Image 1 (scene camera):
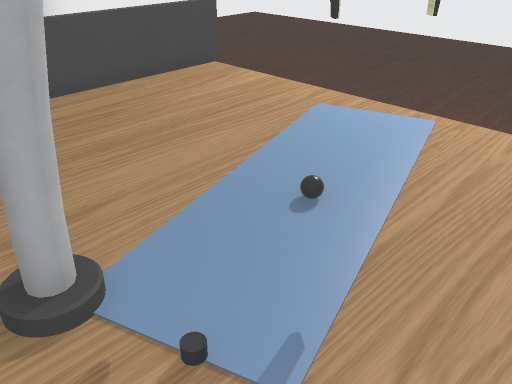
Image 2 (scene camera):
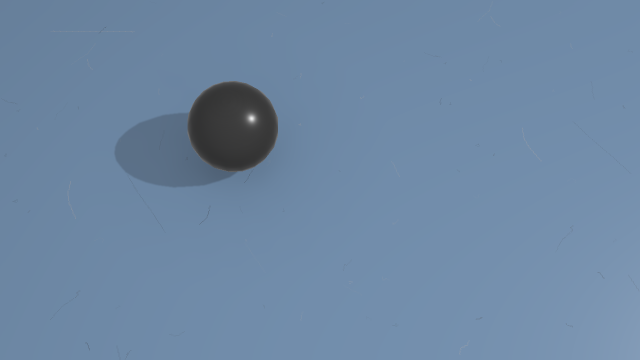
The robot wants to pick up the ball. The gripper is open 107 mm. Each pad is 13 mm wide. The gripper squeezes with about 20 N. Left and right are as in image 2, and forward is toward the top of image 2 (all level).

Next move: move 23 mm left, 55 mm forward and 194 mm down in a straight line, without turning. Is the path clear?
Yes.
